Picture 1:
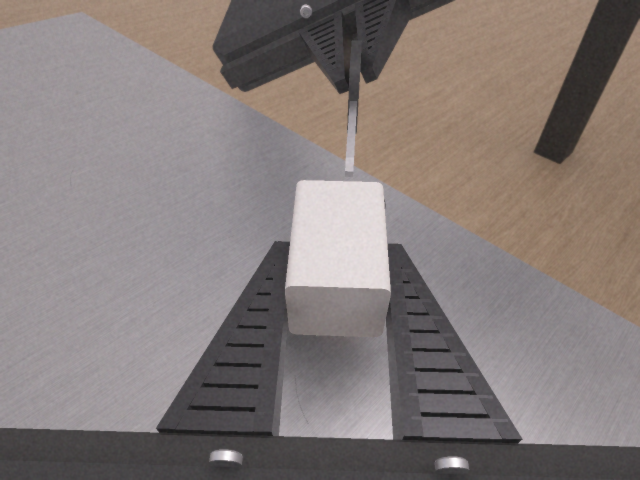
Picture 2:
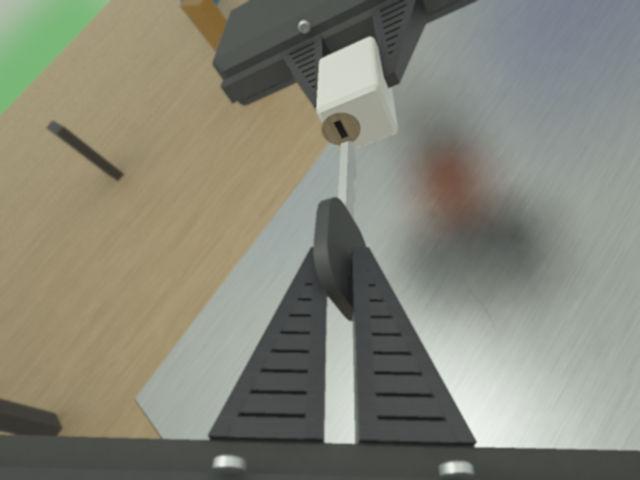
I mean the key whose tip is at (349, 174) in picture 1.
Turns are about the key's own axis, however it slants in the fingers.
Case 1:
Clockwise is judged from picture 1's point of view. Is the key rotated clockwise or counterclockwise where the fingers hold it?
clockwise

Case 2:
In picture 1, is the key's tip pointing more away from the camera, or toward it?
toward
